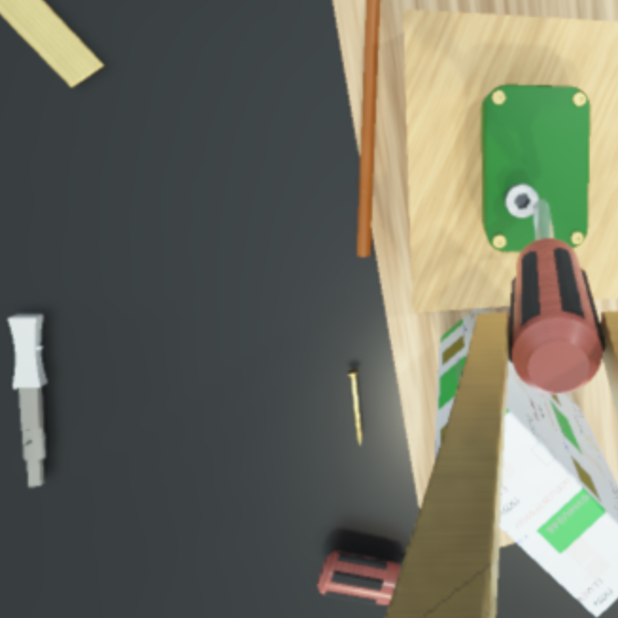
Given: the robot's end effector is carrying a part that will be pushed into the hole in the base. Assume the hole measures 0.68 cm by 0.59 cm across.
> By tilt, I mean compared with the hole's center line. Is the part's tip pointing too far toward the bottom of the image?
No
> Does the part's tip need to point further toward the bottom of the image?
Yes
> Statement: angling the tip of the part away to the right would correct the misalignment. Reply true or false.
false
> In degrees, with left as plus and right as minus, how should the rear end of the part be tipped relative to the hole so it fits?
-10°
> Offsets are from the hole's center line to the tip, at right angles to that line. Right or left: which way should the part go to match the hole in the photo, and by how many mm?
Left, 6 mm
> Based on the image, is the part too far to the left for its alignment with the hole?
No
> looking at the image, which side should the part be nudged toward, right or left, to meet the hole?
left
